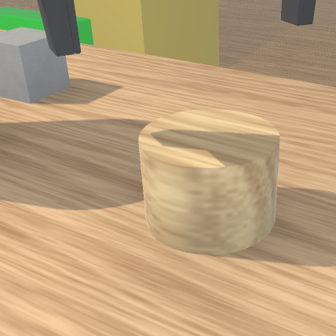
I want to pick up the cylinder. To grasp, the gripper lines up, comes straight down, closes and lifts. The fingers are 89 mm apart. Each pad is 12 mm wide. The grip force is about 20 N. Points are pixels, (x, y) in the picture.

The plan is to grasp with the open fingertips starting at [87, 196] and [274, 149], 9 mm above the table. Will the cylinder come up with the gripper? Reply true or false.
false
